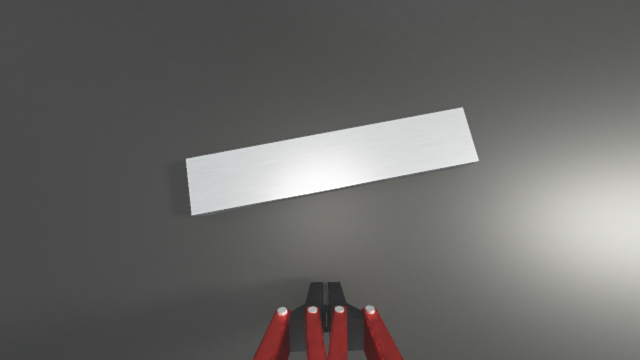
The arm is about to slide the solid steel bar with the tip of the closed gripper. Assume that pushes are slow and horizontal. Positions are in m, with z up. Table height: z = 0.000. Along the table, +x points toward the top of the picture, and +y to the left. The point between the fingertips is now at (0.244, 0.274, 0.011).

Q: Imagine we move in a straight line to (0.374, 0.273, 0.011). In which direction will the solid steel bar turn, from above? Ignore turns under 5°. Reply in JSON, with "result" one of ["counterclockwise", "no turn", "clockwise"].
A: {"result": "clockwise"}

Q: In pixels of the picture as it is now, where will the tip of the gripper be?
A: (326, 99)

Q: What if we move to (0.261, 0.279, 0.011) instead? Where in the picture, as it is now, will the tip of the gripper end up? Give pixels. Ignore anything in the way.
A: (318, 265)

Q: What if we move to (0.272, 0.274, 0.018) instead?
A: (325, 248)

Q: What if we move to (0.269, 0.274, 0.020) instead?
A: (325, 253)

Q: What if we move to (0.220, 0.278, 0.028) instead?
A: (318, 350)
